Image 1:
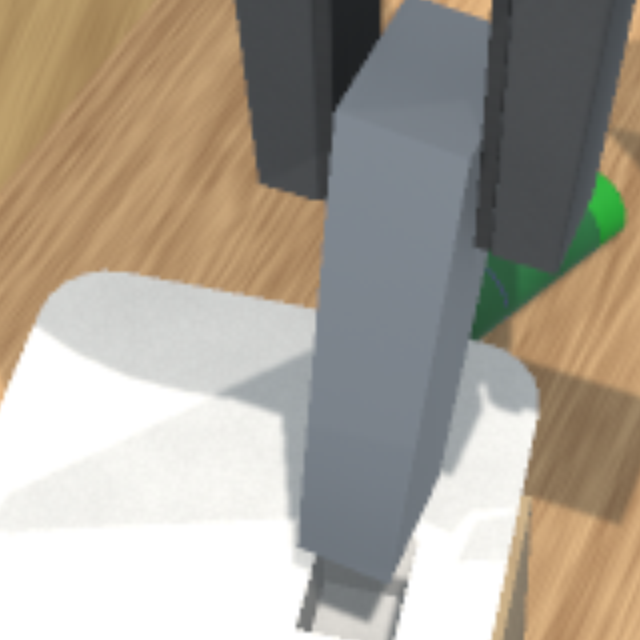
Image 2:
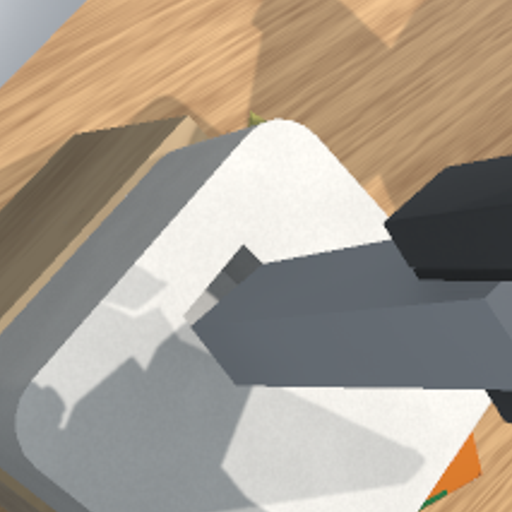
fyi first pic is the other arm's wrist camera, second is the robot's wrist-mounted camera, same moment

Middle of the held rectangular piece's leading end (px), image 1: [368, 512]
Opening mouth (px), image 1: [358, 582]
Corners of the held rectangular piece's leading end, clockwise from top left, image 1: [349, 443], [438, 478], [389, 584], [296, 547]
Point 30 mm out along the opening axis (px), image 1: [365, 461]
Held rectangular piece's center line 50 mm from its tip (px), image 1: [405, 277]
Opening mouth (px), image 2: [238, 304]
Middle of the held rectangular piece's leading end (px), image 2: [249, 324]
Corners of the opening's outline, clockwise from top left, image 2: [243, 244], [291, 292], [233, 365], [182, 316]
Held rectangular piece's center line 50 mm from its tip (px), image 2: [410, 309]
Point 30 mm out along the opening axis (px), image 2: [322, 302]
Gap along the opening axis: 10.9 mm
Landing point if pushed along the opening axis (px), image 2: [222, 323]
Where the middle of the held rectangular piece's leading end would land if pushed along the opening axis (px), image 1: [366, 553]

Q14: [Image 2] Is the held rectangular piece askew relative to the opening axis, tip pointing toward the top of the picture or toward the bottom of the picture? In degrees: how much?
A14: Down, 2.5 degrees

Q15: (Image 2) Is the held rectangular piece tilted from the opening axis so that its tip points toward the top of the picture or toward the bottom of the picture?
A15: Down

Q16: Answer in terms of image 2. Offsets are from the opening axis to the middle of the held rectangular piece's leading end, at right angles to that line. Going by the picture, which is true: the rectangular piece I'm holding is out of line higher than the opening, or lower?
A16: lower

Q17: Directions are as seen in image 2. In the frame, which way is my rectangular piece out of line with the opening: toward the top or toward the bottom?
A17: bottom

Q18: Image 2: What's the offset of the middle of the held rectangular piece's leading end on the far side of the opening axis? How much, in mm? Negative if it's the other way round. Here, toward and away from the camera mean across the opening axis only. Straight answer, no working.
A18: -3.2

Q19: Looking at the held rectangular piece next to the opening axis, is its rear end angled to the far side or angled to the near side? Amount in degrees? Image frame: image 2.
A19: Near side, 1.5 degrees

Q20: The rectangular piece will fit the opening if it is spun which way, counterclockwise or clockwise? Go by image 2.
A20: counterclockwise

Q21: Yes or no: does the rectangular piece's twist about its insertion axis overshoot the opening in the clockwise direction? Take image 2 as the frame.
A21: Yes
